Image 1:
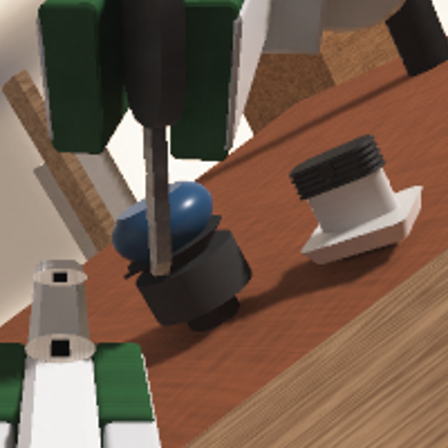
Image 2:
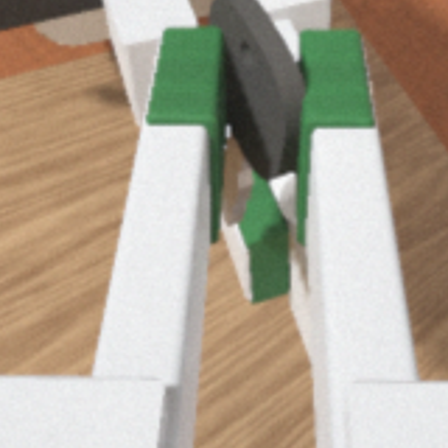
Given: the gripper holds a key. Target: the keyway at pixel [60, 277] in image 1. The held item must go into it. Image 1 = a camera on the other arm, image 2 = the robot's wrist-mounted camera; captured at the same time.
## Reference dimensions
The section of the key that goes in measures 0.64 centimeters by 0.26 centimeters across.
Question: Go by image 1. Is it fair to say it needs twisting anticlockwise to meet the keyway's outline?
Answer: No

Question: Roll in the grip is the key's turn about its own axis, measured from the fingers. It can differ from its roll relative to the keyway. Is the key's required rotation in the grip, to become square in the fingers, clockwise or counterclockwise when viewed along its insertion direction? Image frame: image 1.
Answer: Clockwise

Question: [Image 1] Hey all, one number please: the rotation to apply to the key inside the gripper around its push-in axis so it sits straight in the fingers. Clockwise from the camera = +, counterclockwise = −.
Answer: 27°

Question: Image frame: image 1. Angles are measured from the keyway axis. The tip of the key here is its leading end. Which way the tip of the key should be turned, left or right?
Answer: It should be turned to the left.

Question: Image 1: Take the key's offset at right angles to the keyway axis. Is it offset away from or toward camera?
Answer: Toward

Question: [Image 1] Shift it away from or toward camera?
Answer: Away

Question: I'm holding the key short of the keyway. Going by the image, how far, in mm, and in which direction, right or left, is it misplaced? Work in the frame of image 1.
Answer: 19.7 mm, right

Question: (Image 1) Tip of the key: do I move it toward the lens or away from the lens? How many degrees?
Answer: Toward the lens, 2°

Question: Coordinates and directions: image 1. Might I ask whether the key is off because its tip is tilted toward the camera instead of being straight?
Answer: No

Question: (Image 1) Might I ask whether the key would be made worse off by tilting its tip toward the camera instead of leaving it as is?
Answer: No
